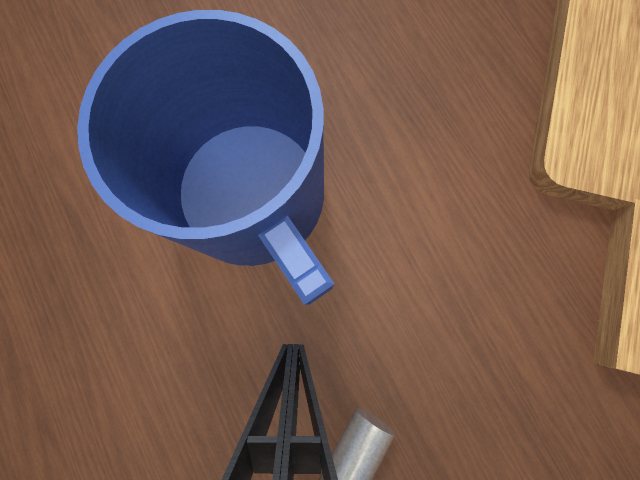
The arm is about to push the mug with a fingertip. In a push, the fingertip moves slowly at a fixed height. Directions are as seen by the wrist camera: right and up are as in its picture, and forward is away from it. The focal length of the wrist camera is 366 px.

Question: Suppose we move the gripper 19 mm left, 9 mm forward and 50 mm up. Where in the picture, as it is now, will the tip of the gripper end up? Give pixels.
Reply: (239, 204)

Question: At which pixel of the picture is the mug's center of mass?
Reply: (242, 180)

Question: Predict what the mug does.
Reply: It slides along with almost no turn.
